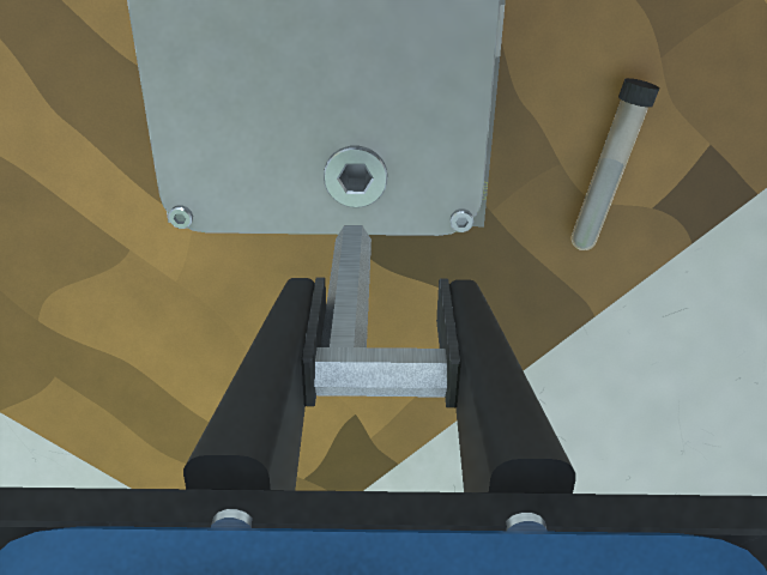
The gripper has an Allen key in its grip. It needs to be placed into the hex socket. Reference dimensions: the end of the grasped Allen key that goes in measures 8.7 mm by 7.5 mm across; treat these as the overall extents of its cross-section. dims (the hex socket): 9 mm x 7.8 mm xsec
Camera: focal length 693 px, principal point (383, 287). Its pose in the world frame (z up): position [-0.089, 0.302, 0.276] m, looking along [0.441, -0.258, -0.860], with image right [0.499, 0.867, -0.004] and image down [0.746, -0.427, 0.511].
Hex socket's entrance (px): (355, 178)
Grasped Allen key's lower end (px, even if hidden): (353, 238)
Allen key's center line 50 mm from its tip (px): (342, 362)
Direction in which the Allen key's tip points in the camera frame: [0.00, -0.51, 0.86]
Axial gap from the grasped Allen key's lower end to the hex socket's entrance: 26.1 mm
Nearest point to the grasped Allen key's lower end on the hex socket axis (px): (351, 219)
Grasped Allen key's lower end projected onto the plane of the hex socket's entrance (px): (357, 195)

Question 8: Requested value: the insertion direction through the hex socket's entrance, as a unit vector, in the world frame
[0.00, 0.00, -1.00]

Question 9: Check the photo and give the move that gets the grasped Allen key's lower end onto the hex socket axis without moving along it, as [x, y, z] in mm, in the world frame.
[-4.5, 2.0, 0.0]

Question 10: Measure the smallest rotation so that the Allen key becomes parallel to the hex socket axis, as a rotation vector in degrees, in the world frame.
[0, 0, 0]

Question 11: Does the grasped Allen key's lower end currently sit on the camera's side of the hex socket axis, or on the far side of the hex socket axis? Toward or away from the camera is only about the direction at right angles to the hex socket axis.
Far side

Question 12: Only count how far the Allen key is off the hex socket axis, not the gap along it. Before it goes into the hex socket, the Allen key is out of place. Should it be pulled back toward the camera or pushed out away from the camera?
Pulled back

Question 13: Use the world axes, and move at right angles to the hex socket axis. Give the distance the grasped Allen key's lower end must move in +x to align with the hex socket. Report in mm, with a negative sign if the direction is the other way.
-4.5
